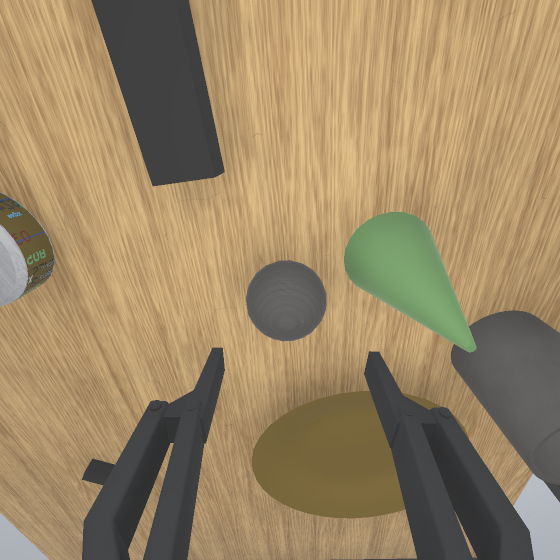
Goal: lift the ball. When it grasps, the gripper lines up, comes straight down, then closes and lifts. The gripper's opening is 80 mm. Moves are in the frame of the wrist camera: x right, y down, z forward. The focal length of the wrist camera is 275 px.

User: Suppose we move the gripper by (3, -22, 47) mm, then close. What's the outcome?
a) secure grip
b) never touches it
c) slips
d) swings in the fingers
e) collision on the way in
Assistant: a

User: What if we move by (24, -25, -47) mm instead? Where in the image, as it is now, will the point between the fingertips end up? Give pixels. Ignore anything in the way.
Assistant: (364, 332)

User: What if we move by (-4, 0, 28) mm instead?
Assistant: (286, 348)
